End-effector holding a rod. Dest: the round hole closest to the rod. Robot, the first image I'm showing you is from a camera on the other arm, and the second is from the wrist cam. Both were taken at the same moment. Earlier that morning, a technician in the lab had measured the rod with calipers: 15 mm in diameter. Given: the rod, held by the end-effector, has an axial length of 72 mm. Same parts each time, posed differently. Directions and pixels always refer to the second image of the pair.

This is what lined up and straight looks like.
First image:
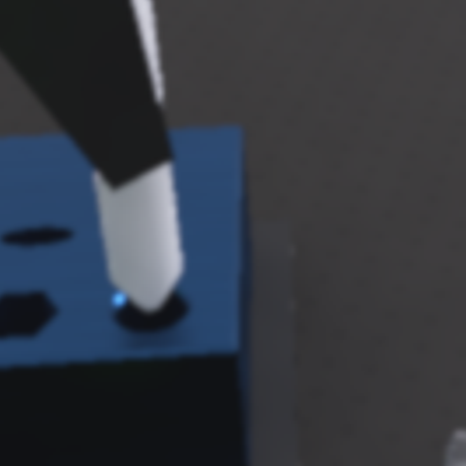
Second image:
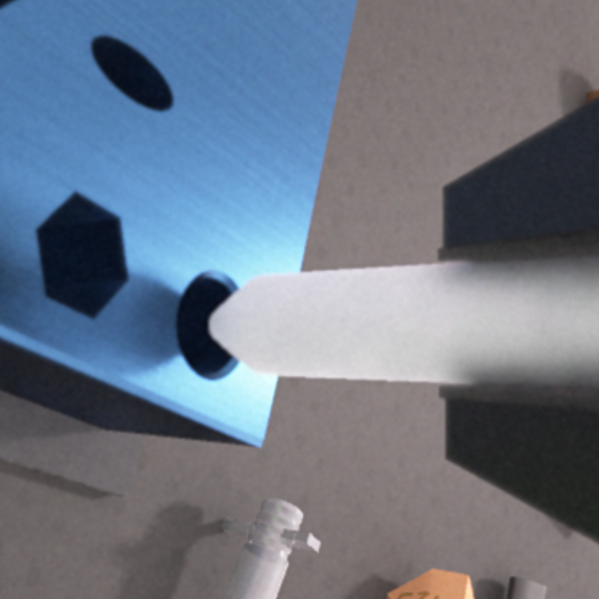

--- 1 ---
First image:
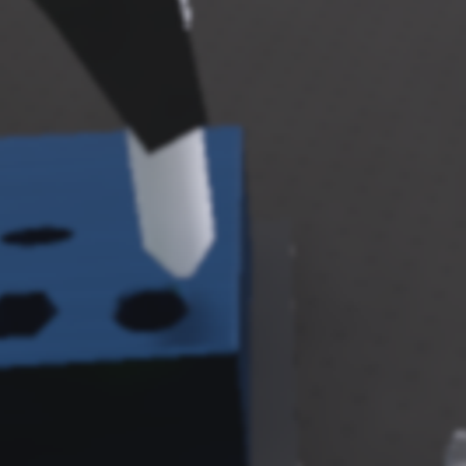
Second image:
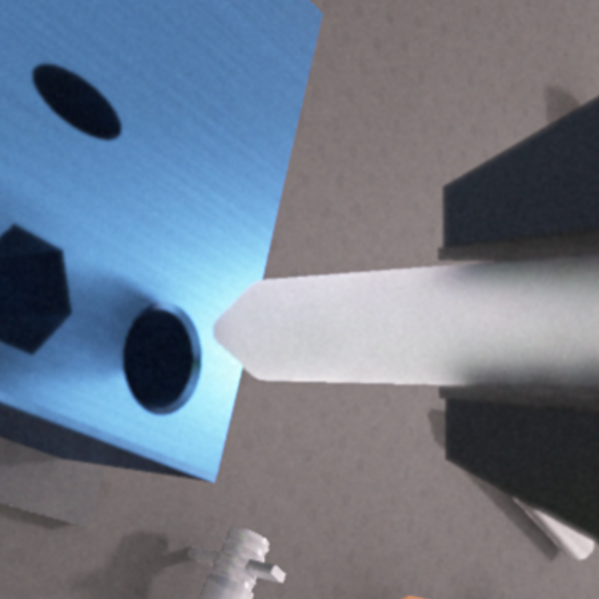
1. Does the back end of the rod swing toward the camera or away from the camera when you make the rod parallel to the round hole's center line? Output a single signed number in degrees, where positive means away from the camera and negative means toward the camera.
+1
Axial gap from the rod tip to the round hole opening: 3.9 mm

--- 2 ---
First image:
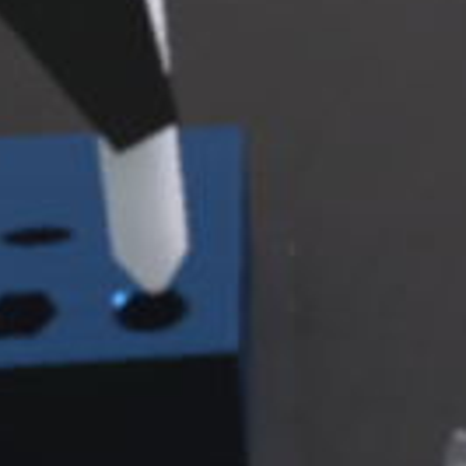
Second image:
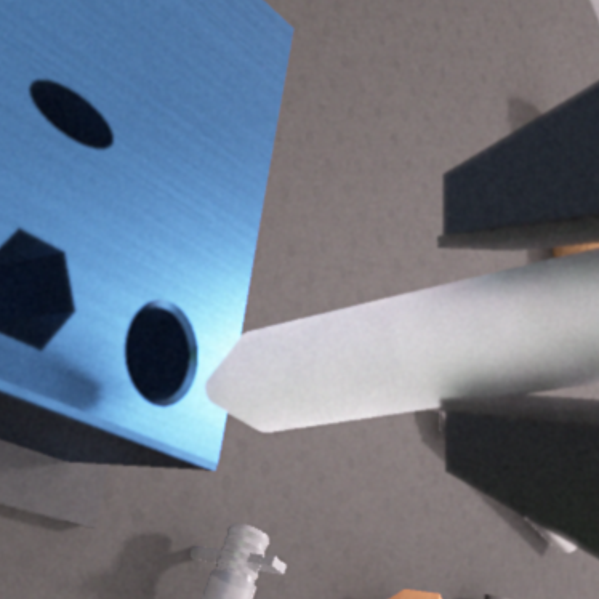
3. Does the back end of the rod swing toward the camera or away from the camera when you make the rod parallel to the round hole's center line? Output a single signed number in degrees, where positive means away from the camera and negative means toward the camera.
-2
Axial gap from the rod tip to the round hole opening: 10.2 mm

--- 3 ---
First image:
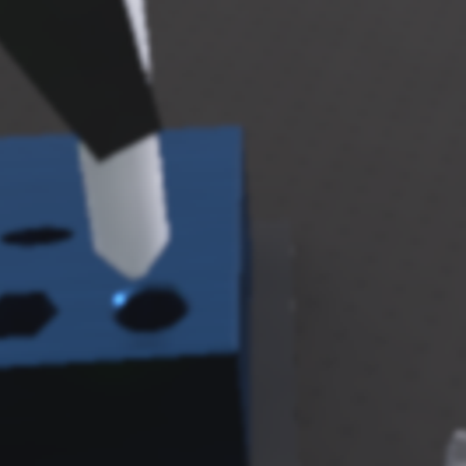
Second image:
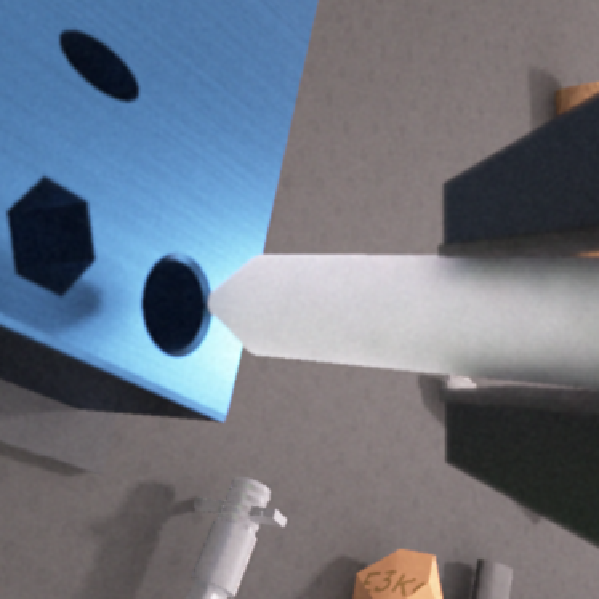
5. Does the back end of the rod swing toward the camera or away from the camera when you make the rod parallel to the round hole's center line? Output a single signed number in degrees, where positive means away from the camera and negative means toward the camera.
0
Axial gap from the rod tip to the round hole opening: 10.6 mm

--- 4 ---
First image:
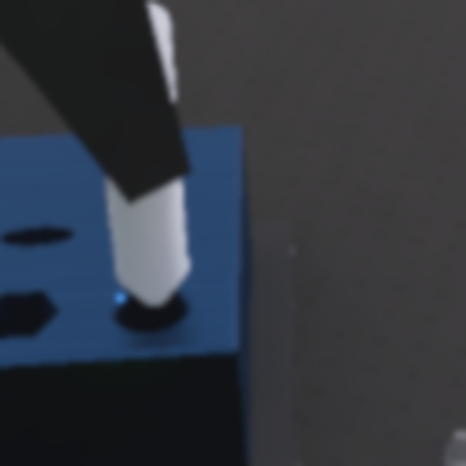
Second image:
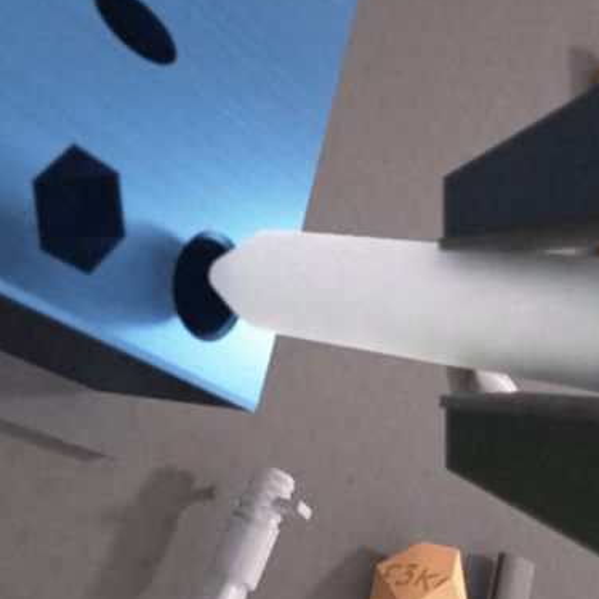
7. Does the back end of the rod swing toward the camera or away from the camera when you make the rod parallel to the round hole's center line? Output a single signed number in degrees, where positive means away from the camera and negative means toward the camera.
0
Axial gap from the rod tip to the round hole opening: 0.4 mm
